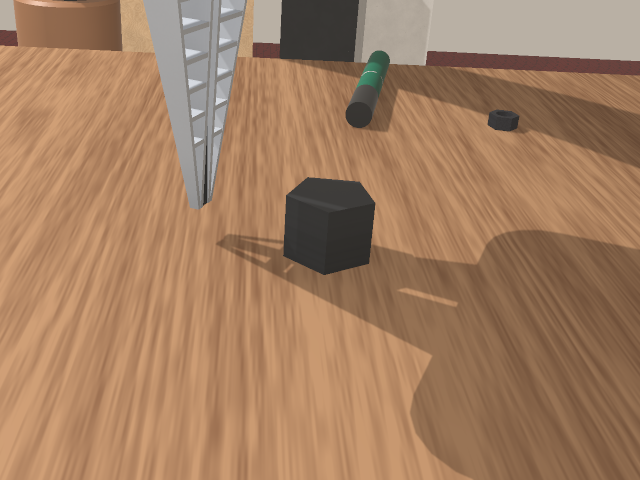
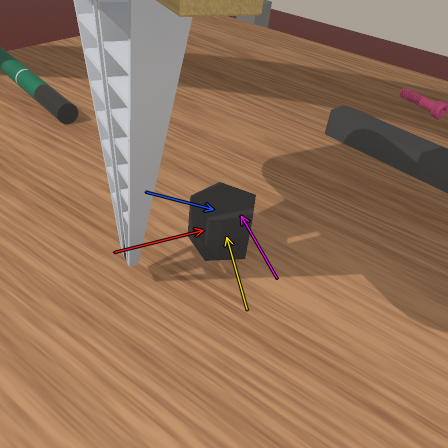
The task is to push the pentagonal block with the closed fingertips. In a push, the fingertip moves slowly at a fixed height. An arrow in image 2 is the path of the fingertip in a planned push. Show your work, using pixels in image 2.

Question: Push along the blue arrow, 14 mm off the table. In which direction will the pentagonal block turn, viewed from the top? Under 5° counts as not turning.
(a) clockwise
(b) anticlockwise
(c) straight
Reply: Center of mass: (222, 222)
Path: (146, 192) to (213, 209)
Looking along the push, its line passes 8 mm left of the center of mass.
Pushing on the left turns it clockwise.
Answer: a
